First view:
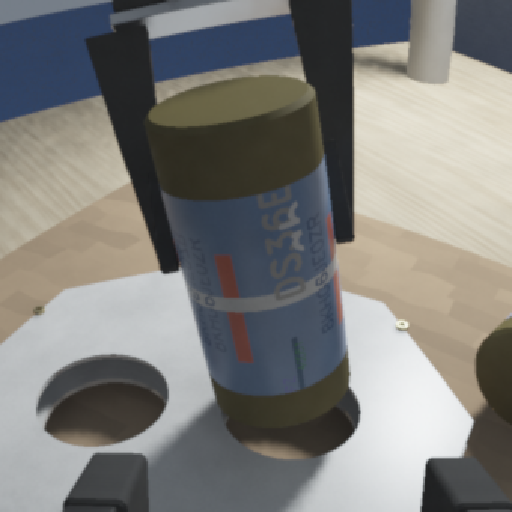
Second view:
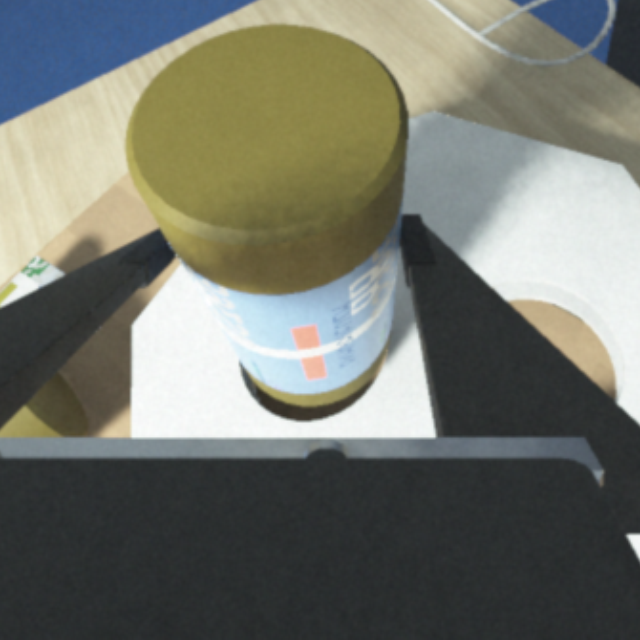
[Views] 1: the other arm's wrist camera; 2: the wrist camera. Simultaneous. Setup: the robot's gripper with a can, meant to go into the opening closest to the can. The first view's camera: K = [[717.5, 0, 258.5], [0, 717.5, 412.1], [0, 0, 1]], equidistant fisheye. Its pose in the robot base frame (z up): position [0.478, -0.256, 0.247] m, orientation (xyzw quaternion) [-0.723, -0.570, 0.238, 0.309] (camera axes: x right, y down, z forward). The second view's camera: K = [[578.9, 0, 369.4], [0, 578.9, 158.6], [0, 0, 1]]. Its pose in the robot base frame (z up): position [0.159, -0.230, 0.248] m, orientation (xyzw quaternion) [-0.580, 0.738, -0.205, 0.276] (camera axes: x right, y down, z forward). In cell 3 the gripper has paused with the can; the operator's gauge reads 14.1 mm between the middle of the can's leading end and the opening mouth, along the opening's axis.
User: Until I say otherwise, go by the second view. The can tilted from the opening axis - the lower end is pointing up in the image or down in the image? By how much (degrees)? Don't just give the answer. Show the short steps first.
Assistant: Lower end at (314, 325)
50 mm back along its center line: (302, 269)
If it were straight, that would be at (276, 262)
The difference has a component of 8.7 px down in the image
At about 2.85 px/mm, that's 8.7 / 2.85 = 3.1 mm
Its upper end leans asin(3.1 / 50) = 4° that way, so its lower end points up in the image
So: 4 degrees up
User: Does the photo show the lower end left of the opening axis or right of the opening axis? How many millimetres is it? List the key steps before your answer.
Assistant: Lower end at (314, 325), opening at (312, 340)
Gap along the axis ≈ 14.1 mm
Pushed straight in, it lands at (323, 339)
Its miss has a component of 10.5 px right
Scale that way ≈ 2.43 px/mm
Offset = 10.5 / 2.43 = 4.3 mm
So: 4.3 mm right
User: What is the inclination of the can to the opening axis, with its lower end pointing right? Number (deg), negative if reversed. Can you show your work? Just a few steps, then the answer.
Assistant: Lower end at (314, 325)
50 mm back along its center line: (302, 269)
If it were straight, that would be at (276, 262)
The difference has a component of 26.2 px right
At about 3.08 px/mm, that's 26.2 / 3.08 = 8.5 mm
Its upper end leans asin(8.5 / 50) = 10° that way, so its lower end points left
So: -10
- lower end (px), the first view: (282, 384)
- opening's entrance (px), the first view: (291, 407)
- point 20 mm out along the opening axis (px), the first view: (293, 373)
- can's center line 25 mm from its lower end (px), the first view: (273, 336)
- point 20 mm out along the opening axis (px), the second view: (299, 320)
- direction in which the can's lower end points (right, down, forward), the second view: [0.00, 0.58, 0.81]
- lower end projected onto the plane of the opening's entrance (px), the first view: (281, 407)
